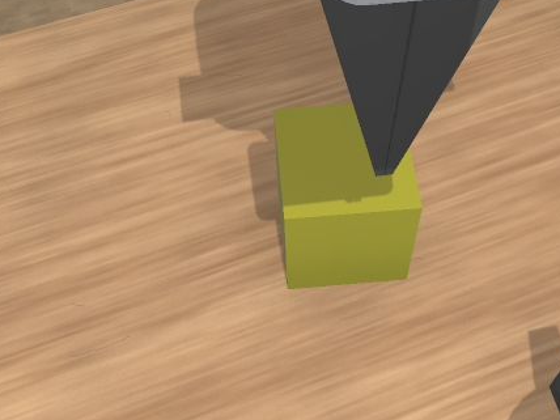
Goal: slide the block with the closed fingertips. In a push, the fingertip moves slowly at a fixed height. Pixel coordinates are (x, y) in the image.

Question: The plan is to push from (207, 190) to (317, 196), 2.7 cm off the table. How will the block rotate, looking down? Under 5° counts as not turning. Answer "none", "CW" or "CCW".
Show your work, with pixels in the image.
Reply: In the image, it goes mostly right.
The center of mass is at (342, 196).
The push's line passes through the center of mass.
Pushing right, through the center of mass, slides it with almost no turn.
Answer: none
